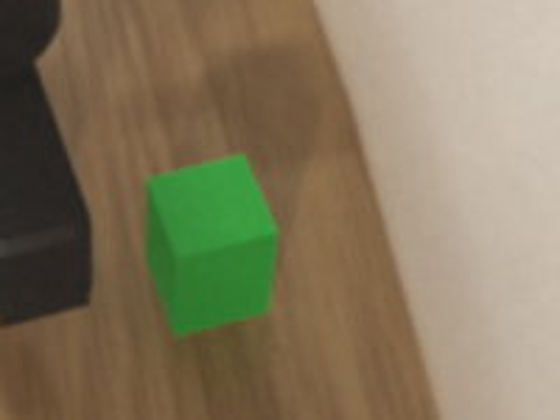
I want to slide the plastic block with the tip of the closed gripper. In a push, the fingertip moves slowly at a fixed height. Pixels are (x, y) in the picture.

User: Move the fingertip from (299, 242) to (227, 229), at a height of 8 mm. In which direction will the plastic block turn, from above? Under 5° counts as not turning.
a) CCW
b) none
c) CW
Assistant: a
